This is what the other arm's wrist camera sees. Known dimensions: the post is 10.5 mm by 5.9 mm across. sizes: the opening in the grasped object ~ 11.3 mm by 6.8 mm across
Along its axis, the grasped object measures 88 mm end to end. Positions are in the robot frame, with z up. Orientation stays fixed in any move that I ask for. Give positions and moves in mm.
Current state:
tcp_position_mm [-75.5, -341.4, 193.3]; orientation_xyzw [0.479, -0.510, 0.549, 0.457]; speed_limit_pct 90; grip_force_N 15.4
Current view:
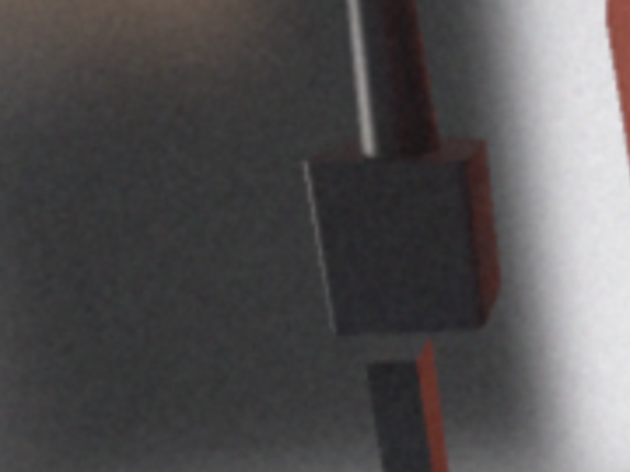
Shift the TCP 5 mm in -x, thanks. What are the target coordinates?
[-80.5, -341.4, 193.3]
